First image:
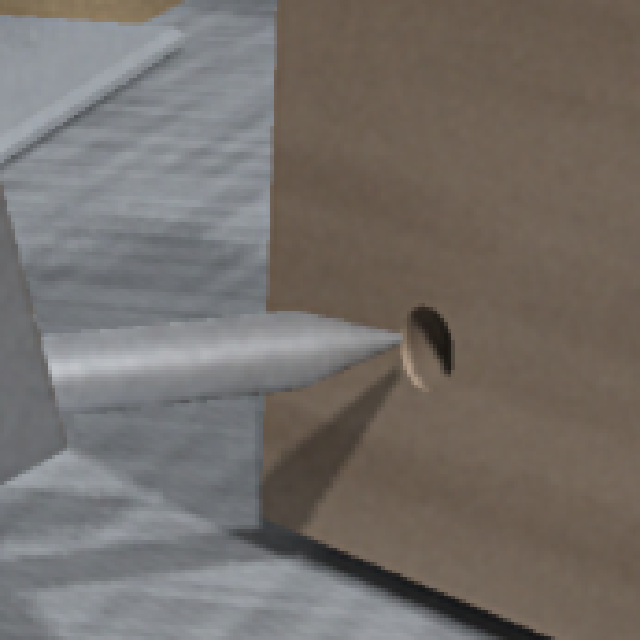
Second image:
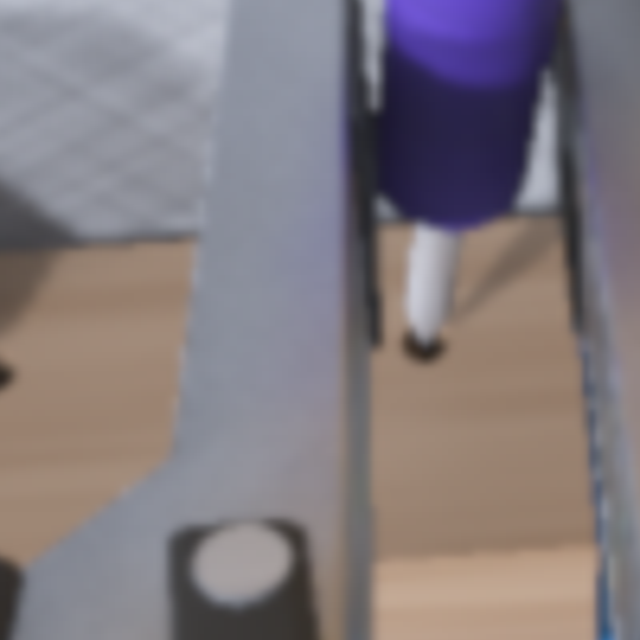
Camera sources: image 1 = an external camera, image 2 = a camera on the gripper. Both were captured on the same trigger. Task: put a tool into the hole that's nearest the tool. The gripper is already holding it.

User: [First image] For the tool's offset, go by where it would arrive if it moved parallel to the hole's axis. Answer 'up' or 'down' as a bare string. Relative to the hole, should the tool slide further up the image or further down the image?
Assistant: down
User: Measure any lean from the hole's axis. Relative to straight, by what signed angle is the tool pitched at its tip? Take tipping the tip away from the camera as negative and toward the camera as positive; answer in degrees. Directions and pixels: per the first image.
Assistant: +6°
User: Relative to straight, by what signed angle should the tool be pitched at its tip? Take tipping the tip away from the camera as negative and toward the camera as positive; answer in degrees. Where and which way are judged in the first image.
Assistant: -6°
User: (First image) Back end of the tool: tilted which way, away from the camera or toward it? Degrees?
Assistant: Away from the camera, 6°
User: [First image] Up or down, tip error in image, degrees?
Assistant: Down 2°
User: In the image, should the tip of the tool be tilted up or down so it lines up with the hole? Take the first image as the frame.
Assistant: up
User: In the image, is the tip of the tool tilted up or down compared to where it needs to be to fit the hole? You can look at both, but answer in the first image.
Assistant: down
